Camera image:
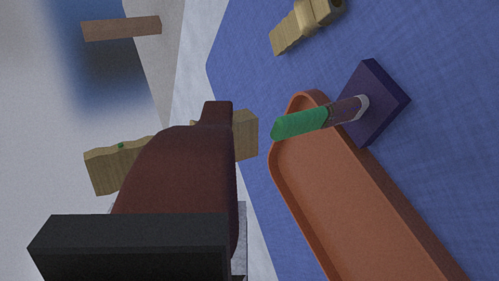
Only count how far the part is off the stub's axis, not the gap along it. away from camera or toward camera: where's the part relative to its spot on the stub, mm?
away from camera, 4.7 mm

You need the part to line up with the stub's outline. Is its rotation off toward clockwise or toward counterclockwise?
It's off toward counterclockwise.

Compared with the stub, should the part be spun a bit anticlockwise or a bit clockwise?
clockwise

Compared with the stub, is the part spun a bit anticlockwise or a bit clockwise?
anticlockwise

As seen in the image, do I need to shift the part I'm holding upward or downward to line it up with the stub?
downward

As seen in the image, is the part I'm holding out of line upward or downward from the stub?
upward
